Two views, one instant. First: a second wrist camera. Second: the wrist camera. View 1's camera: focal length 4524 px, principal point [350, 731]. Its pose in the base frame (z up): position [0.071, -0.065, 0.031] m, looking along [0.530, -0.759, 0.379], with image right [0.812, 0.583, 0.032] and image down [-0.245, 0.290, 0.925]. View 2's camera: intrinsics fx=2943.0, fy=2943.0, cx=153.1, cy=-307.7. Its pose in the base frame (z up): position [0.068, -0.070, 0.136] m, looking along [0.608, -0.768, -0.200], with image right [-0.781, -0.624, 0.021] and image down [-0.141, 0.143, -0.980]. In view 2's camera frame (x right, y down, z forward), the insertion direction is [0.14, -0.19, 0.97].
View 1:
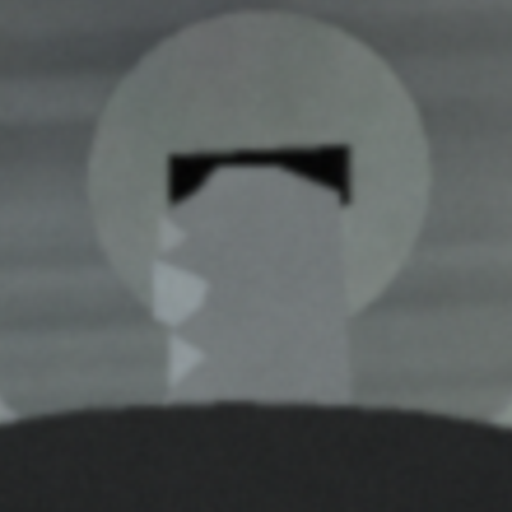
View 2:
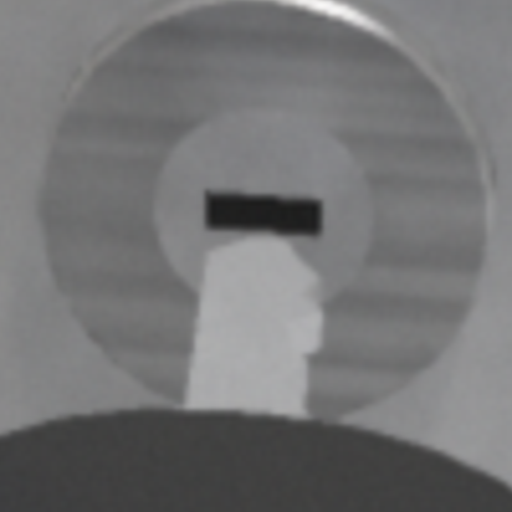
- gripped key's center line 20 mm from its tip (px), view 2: [254, 401]

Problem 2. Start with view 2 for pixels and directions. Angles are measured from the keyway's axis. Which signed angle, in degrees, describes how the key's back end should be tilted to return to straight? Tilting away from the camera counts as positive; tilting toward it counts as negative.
+3.2°

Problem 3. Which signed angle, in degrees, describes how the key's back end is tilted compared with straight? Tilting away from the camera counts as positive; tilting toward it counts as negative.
-3.2°

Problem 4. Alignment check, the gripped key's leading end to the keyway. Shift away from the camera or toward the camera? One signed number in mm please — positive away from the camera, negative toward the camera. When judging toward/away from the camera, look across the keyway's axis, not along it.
-0.5

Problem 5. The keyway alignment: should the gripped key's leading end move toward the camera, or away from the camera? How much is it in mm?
toward, 0.5 mm

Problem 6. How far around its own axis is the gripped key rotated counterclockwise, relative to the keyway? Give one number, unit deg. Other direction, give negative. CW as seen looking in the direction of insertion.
-2.3
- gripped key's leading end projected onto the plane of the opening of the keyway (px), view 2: [276, 226]
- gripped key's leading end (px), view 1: [246, 194]
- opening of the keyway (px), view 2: [262, 213]
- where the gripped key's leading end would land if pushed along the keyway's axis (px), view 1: [237, 162]
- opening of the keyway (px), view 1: [259, 179]
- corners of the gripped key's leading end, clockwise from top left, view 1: [219, 166], [274, 167], [273, 222], [219, 222]
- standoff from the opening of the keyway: 4.4 mm
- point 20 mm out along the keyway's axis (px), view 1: [306, 343]
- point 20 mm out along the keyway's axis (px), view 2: [219, 361]

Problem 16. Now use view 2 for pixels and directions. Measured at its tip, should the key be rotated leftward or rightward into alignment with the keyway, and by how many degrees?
Rightward, 3.6°

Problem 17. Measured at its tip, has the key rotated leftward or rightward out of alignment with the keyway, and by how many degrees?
Leftward, 3.6°
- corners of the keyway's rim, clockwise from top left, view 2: [204, 190], [322, 198], [321, 237], [203, 228]
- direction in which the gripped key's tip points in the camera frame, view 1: [-0.02, -0.41, 0.91]
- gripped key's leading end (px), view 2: [267, 256]

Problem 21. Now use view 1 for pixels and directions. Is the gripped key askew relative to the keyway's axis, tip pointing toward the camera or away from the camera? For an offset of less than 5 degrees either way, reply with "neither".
neither

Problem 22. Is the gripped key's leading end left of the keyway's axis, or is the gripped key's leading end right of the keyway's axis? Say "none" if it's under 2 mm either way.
none

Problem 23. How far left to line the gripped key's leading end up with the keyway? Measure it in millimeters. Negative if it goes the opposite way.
-0.6
